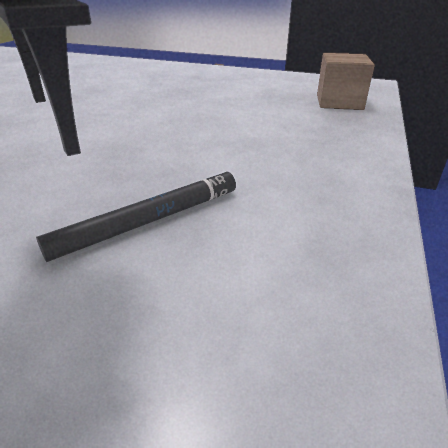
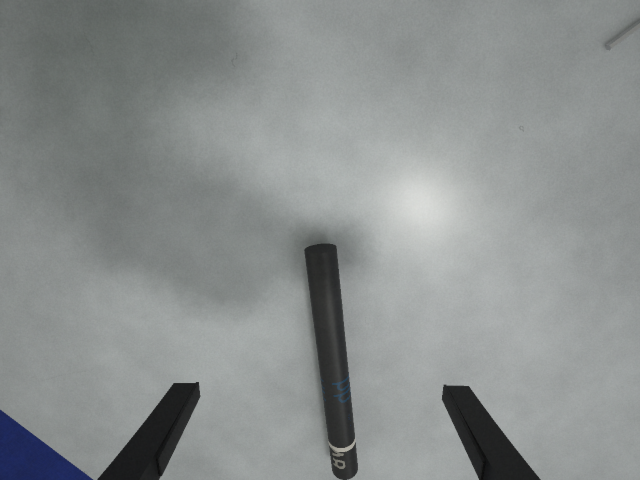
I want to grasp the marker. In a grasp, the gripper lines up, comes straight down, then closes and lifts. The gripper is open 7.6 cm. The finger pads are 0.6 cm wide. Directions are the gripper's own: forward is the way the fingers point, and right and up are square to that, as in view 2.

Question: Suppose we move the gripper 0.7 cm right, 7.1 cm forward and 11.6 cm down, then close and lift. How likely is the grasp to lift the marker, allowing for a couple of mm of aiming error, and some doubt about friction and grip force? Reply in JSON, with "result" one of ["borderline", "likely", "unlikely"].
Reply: {"result": "borderline"}

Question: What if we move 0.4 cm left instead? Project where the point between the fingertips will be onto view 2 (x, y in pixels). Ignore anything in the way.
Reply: [307, 390]

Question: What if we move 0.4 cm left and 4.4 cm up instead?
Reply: [307, 258]

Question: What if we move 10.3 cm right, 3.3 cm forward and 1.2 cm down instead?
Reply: [569, 362]

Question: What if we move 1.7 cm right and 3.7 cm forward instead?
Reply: [361, 329]

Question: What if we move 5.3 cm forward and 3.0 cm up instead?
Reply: [321, 248]

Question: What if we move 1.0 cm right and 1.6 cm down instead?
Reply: [351, 433]

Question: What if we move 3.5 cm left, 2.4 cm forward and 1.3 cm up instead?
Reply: [227, 315]
